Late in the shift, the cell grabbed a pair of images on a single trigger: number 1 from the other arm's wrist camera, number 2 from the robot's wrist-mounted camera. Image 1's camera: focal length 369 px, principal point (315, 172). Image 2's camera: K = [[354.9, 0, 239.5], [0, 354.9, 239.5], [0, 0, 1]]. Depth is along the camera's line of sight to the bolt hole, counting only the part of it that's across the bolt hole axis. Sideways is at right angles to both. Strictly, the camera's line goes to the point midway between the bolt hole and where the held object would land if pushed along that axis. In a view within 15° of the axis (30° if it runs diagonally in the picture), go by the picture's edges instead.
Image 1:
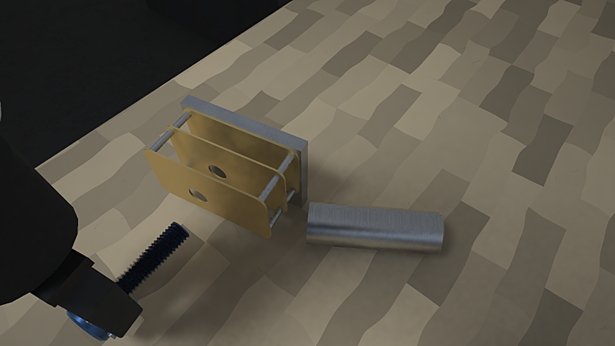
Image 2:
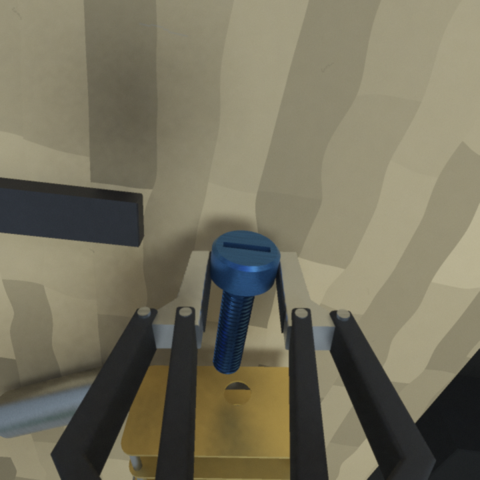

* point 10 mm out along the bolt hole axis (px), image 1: (189, 206)
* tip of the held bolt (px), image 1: (181, 228)
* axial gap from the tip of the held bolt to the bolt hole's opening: 27.4 mm

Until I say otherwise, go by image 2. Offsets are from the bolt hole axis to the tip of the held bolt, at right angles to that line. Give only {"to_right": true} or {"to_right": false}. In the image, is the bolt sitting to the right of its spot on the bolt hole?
{"to_right": false}

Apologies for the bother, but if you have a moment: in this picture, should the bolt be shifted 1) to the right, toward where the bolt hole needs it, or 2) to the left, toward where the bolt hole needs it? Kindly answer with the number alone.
1

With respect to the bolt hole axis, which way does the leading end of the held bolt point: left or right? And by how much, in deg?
left, 8°
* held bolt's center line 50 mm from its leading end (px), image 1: (124, 286)
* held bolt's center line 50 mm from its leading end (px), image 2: (238, 296)
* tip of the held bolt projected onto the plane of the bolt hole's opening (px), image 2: (227, 392)
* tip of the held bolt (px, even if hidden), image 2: (226, 362)
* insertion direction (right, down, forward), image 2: [0.00, 0.84, 0.55]
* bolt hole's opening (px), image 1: (198, 196)
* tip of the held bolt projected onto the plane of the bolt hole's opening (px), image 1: (204, 199)
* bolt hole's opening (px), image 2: (237, 392)
